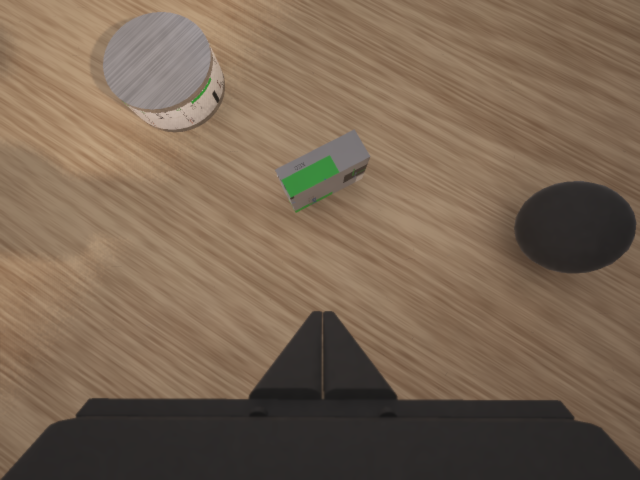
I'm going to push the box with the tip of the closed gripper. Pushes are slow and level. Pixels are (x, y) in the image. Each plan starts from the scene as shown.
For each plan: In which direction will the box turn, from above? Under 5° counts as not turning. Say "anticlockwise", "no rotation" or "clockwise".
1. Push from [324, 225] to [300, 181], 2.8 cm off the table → clockwise
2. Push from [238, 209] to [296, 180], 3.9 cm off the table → no rotation
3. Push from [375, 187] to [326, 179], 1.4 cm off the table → anticlockwise
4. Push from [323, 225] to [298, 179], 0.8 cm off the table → clockwise
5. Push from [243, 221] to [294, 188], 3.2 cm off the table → no rotation
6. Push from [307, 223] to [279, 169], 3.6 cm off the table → clockwise
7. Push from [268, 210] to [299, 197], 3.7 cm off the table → anticlockwise
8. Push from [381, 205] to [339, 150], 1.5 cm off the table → anticlockwise
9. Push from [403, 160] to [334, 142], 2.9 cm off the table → anticlockwise
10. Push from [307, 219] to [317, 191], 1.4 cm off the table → clockwise
